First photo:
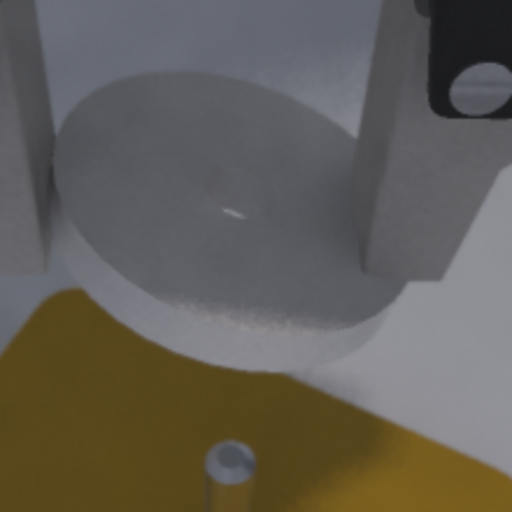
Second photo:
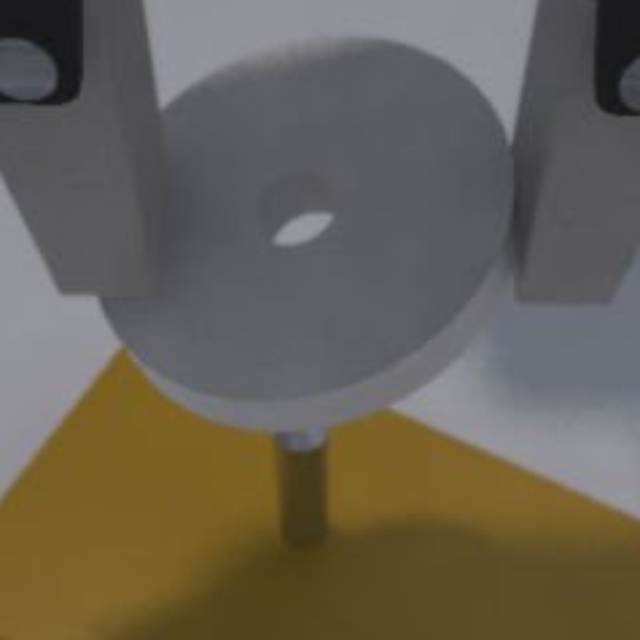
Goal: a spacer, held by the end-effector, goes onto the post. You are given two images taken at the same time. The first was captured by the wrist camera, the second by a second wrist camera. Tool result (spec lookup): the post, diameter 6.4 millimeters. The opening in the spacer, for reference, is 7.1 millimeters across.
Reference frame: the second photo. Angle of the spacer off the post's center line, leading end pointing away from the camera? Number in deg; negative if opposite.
6
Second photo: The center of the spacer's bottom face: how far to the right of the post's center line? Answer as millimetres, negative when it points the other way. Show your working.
Leading end at [310, 247], post at [300, 420]
Gap along the axis ≈ 33.2 mm
Pushed straight on, it lands at [313, 464]
Its miss has a component of 11.6 px to the right
Scale that way ≈ 8.95 px/mm
Offset = 11.6 / 8.95 = 1.3 mm
Final answer: 1.3
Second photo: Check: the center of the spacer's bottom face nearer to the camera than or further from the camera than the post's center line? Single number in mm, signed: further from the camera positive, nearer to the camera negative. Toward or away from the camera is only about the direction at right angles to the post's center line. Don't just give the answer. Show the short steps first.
The second photo: leading end at [310, 247], post at [300, 420]
The first photo: leading end at [226, 233], post at [230, 456]
Let g be the gap along the axis, d the offset away from the second photo's camera, and s the offset to the right in the second photo
s ≈ 1.3 mm
In the second photo it looks 14.6 mm out along the axis: 0.59 g + 0.81 d - 0.01 s = 14.6
In the first photo it looks 22.0 mm out along the axis: 0.51 g - 0.86 d - 0.08 s = 22.0
Solving: g = 33.1 mm, d = -6.1 mm
Final answer: -6.1
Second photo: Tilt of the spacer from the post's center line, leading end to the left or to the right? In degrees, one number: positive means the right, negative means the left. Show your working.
Leading end at [310, 247]
10 mm back along its center line: [278, 167]
If it were straight, that would be at [310, 154]
The difference has a component of 31.9 px to the left
At about 12.77 px/mm, that's 31.9 / 12.77 = 2.5 mm
Its top leans asin(2.5 / 10) = 14° that way, so its leading end points to the right
Final answer: 14
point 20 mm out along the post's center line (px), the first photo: [237, 361]
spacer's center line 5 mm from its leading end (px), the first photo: [241, 193]
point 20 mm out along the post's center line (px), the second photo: [297, 298]
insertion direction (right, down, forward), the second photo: [-0.02, 0.46, 0.89]
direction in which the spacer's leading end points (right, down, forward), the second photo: [0.23, 0.35, 0.91]
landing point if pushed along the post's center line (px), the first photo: [219, 416]
